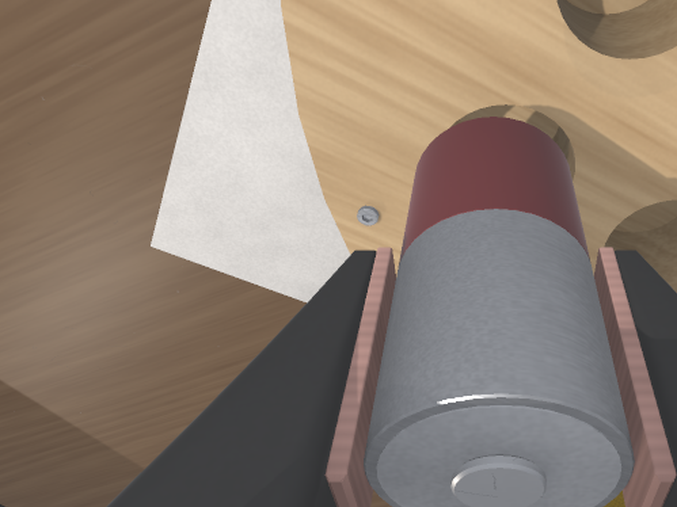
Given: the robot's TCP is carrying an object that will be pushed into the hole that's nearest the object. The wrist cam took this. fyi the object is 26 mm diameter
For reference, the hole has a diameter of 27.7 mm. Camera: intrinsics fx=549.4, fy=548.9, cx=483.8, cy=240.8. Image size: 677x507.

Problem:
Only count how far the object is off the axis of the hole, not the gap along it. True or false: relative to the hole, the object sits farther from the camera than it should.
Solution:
False
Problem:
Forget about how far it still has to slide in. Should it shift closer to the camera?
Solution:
No
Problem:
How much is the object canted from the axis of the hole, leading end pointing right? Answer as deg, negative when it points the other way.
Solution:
0
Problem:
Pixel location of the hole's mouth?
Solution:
(504,170)
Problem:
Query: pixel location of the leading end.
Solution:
(492,186)
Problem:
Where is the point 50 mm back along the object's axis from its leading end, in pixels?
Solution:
(498,477)
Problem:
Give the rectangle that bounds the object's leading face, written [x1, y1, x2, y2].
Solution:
[414, 116, 570, 245]
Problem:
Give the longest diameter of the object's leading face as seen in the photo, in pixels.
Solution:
156 px
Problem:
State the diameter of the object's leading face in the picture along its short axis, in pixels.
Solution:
130 px
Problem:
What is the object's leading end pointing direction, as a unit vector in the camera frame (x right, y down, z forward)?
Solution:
[0.00, -0.64, 0.77]
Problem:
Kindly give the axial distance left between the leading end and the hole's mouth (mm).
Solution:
15 mm
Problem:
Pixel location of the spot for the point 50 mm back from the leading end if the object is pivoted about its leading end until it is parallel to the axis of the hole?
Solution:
(498,477)
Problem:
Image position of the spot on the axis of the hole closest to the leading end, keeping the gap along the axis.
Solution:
(506,216)
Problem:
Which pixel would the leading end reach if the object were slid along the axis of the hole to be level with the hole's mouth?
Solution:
(491,142)
